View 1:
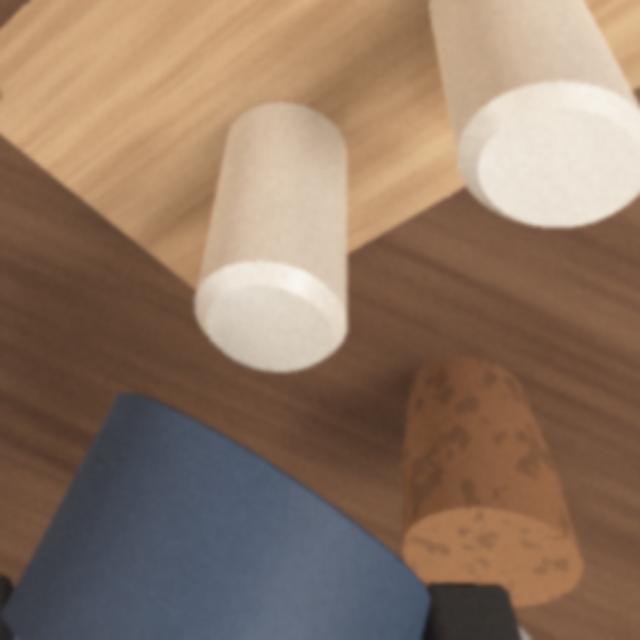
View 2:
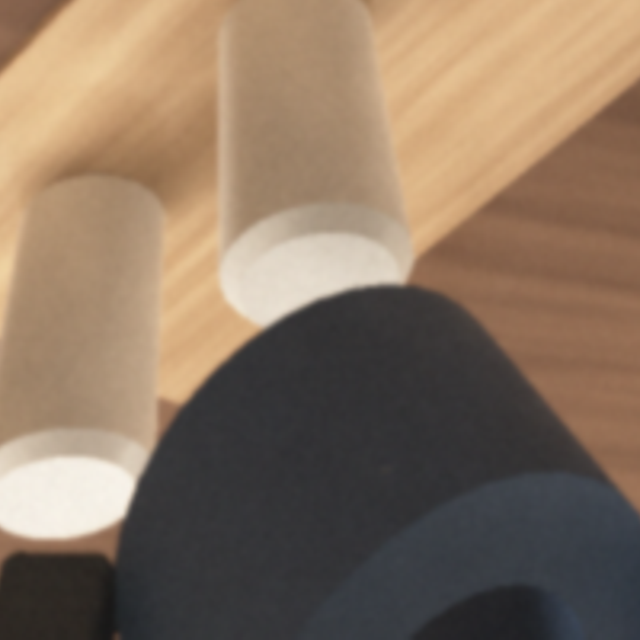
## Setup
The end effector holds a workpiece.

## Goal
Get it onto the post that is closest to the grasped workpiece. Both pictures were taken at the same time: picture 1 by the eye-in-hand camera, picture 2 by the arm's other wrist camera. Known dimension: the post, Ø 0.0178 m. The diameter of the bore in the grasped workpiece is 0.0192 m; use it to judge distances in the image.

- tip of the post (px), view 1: (268, 329)
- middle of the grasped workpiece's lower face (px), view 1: (261, 490)
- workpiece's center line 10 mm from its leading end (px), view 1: (213, 615)
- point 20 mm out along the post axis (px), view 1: (248, 527)
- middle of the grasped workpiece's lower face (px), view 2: (327, 493)
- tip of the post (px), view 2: (319, 286)
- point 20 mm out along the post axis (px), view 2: (345, 555)
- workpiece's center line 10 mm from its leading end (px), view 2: (390, 615)
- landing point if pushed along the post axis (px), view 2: (309, 281)
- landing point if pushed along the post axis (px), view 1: (275, 335)
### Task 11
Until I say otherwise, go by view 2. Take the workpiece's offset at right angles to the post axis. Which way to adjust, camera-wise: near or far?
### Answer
Far.
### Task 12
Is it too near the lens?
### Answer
Yes
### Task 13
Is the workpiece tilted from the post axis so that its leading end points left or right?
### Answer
left
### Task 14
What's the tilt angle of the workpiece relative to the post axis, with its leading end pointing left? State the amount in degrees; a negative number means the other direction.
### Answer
20
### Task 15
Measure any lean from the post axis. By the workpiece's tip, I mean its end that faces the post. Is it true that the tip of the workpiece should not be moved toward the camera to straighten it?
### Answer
No
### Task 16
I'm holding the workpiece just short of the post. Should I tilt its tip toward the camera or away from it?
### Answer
Toward the camera.
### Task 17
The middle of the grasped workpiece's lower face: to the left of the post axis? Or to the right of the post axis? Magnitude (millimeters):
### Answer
0.9 mm left
